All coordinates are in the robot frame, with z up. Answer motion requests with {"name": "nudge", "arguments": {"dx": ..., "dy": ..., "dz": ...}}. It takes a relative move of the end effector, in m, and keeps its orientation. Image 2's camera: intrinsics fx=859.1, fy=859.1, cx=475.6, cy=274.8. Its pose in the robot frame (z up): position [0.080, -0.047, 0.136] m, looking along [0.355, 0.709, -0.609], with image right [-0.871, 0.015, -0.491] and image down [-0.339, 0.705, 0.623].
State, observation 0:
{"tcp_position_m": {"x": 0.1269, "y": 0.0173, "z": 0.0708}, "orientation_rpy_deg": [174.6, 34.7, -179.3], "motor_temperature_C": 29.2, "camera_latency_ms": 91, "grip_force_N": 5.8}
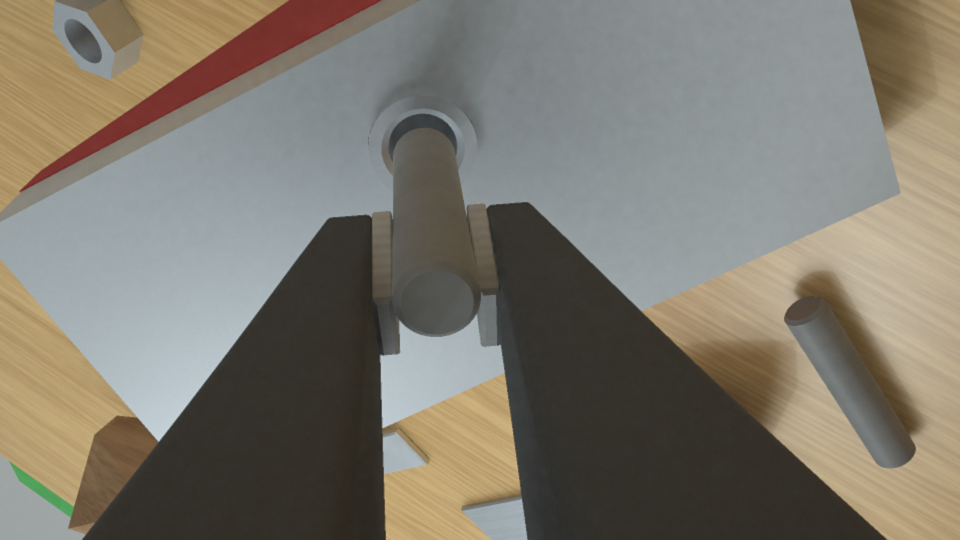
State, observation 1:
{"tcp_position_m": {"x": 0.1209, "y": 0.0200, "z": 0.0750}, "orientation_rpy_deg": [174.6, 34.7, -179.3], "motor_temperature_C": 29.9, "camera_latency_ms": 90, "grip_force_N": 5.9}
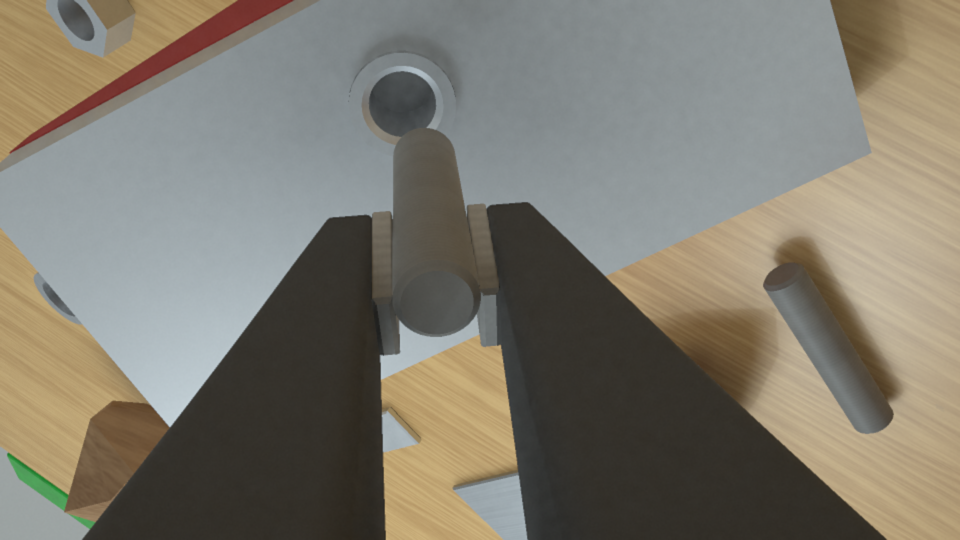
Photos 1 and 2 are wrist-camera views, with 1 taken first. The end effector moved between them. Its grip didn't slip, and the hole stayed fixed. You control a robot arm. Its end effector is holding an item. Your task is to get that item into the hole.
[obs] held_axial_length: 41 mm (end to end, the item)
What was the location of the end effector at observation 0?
{"x": 0.1269, "y": 0.0173, "z": 0.0708}
